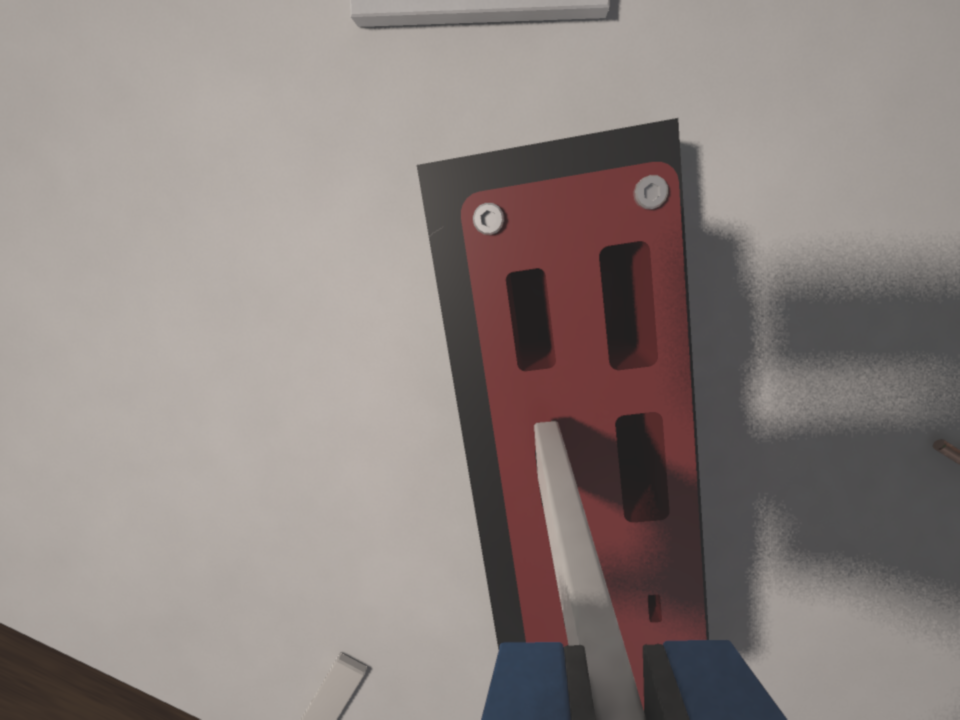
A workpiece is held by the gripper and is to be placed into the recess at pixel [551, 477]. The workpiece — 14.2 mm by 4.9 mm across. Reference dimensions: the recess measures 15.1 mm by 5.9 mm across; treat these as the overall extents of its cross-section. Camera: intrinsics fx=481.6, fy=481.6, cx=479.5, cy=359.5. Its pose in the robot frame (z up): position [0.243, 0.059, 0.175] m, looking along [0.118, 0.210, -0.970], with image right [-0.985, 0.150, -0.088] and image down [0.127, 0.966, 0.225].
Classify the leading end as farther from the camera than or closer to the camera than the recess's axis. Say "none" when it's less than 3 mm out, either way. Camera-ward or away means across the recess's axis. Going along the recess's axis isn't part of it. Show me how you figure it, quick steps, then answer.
Leading end at (547, 449), recess at (551, 477)
Gap along the axis ≈ 4.1 mm
Pushed straight in, it lands at (546, 441)
Its miss has a component of 36.3 px closer to the camera
Scale that way ≈ 4.2 px/mm
Offset = 36.3 / 4.2 = 8.6 mm
Answer: closer
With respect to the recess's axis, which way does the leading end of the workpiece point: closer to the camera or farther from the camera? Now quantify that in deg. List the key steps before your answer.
Leading end at (547, 449)
50 mm back along its center line: (603, 688)
If it were straight, that would be at (569, 632)
The difference has a component of 64.4 px farther from the camera
At about 7.44 px/mm, that's 64.4 / 7.44 = 8.7 mm
Its rear end leans asin(8.7 / 50) = 10° that way, so its leading end points closer to the camera
Answer: closer, 10°
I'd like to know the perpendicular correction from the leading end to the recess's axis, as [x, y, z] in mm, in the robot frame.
[0.0, 8.6, 0.0]
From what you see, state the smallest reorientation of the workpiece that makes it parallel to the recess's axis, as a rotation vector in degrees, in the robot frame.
[10, 3, 0]
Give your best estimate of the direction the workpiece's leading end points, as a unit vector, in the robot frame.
[0.06, -0.17, -0.98]
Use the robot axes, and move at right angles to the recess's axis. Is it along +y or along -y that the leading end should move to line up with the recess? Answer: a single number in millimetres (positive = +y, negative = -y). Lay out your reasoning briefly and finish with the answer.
Move right ≈ 0.1 mm, along [-1.00, 0.01, 0.00]
Move farther from the camera ≈ 8.6 mm, along [0.01, 1.00, 0.00]
y: 0.1 × 0.01 + 8.6 × 1.0 = 8.6 mm
Answer: 8.6
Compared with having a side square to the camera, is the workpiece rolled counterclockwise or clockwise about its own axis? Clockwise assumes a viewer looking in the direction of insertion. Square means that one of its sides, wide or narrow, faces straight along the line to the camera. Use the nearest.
clockwise
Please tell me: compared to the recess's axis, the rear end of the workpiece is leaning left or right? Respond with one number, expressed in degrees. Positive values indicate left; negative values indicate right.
-4
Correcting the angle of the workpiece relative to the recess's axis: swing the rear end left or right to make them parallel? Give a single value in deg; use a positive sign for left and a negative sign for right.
4
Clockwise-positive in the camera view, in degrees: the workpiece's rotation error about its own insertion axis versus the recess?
3°
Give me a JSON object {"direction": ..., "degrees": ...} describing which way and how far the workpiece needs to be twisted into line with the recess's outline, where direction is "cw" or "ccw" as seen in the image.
{"direction": "ccw", "degrees": 3}
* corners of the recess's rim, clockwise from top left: (534, 447), (560, 444), (568, 507), (542, 509)
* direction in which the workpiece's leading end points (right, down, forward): [0.00, -0.38, 0.92]
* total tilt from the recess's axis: 11°
